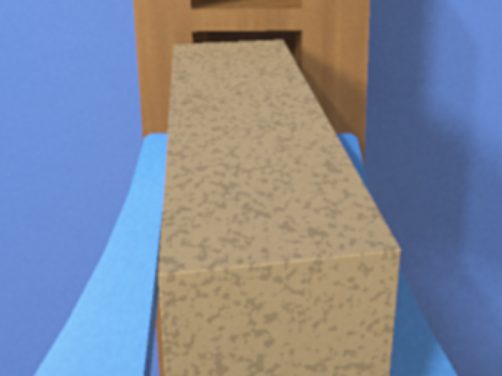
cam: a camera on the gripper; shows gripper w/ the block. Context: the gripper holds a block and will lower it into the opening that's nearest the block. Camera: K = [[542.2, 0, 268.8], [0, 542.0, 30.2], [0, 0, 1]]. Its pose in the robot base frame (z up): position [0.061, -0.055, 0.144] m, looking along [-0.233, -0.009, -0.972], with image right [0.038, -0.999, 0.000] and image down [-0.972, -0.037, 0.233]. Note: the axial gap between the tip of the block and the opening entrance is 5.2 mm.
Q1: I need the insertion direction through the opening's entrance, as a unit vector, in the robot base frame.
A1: [0.00, 0.00, -1.00]

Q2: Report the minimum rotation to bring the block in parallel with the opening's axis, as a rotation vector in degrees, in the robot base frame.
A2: [-9, 3, 0]

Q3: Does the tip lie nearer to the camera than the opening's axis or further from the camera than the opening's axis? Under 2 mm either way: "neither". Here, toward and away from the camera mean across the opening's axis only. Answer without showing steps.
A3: neither

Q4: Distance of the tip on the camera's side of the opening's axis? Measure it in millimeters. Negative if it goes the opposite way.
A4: -1.0

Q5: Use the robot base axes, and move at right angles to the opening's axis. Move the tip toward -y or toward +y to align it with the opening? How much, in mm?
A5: -y, 3.7 mm

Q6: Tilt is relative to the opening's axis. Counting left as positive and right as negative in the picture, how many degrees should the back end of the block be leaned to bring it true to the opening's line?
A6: 9°

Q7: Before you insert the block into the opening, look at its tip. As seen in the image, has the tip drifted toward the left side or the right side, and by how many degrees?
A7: The left side, 9 degrees

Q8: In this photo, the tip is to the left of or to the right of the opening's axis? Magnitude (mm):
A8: Left, 3.6 mm

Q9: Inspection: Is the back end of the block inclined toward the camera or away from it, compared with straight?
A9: The back end is inclined 2° away from the camera.

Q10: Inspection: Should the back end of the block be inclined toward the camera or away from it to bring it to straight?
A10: The back end should be inclined 2° toward the camera.

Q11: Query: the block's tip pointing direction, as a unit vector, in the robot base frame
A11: [0.05, 0.15, -0.99]
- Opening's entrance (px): (248, 83)
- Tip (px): (229, 92)
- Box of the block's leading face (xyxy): [173, 40, 282, 143]
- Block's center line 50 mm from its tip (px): (261, 251)
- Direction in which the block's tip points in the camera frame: [-0.15, -0.29, 0.95]
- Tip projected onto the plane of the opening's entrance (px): (231, 84)
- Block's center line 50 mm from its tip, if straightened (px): (200, 233)
